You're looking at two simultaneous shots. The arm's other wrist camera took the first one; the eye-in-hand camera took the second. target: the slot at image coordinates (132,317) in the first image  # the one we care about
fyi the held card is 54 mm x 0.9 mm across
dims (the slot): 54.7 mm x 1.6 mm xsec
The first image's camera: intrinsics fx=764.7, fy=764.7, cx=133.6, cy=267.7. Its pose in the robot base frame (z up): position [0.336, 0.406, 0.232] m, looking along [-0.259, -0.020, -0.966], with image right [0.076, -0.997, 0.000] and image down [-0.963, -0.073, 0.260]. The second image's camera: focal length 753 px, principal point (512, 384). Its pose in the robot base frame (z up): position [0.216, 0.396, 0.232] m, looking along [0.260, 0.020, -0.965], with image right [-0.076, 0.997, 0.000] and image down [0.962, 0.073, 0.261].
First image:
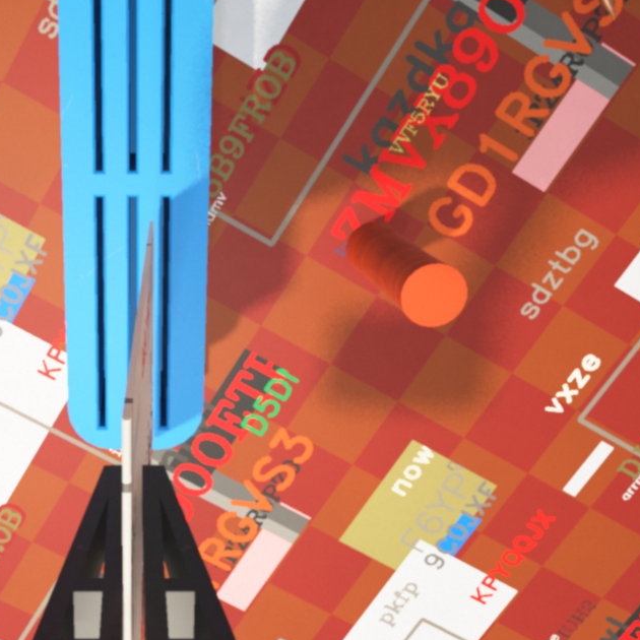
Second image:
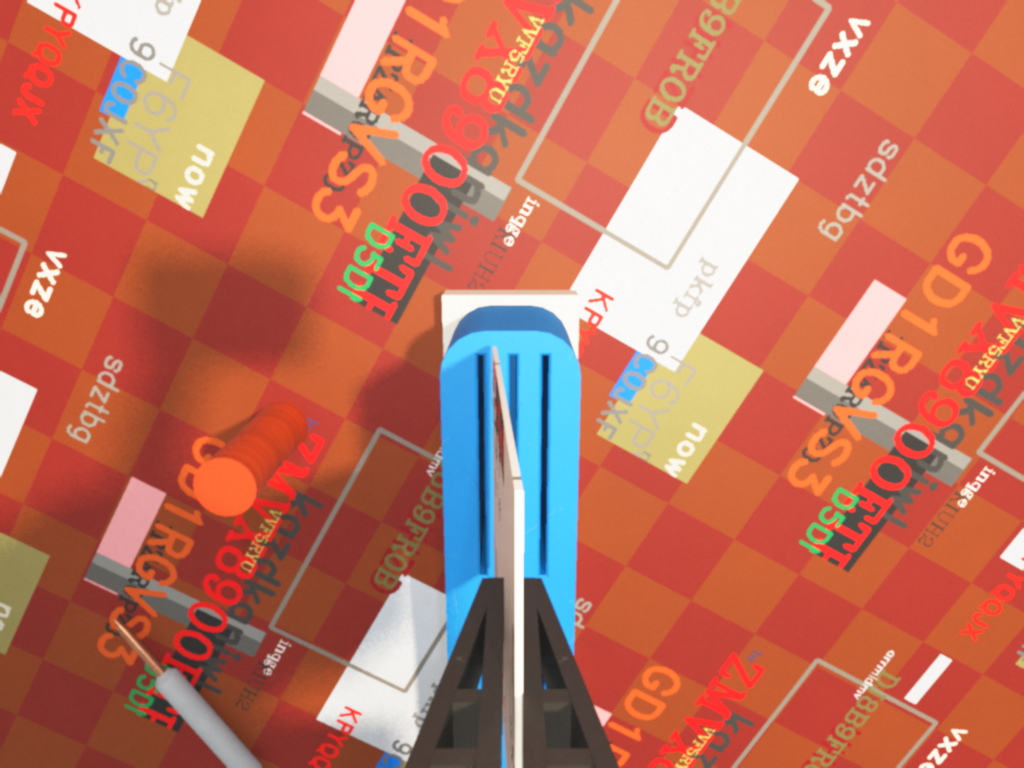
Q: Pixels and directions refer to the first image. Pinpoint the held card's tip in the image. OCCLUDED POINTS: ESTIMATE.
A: (151, 340)

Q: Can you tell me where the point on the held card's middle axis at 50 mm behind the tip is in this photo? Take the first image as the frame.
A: (141, 462)

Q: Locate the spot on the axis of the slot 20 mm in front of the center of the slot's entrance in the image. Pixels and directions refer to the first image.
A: (132, 349)

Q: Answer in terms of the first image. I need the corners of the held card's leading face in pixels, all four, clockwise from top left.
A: (149, 226), (154, 227), (152, 443), (148, 443)

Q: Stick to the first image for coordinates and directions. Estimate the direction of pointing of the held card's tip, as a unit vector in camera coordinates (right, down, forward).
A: [0.05, -0.29, 0.95]

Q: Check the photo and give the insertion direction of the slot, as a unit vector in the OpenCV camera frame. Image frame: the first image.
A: [0.00, -0.26, 0.97]

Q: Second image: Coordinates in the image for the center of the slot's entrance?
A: (513, 470)

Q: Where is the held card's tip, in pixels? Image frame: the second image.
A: (495, 465)

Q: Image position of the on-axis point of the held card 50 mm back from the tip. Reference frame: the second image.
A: (504, 568)

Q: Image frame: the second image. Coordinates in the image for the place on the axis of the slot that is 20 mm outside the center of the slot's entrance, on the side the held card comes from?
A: (513, 506)

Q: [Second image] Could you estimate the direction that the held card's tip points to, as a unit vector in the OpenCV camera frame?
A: [-0.05, -0.23, 0.97]

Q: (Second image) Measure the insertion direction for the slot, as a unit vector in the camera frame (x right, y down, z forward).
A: [0.00, -0.26, 0.97]

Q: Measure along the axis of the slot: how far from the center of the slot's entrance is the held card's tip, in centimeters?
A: 0.55 cm

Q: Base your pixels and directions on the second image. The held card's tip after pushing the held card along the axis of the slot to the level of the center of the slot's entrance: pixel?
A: (495, 456)

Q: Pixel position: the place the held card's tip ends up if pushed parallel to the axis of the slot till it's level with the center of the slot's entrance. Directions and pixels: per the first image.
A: (150, 331)

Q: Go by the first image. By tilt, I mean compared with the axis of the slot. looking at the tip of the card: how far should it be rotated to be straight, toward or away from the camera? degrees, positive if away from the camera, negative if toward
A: +2°

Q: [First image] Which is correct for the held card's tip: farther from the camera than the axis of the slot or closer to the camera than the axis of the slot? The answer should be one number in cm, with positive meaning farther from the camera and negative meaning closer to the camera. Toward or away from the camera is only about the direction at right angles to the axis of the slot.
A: +0.36

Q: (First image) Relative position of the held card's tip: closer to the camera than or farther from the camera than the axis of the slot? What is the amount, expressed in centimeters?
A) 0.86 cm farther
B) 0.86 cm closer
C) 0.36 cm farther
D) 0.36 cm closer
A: C

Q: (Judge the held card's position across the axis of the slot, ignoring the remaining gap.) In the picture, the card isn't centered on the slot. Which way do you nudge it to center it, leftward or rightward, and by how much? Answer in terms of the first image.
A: Leftward, 3.9 mm
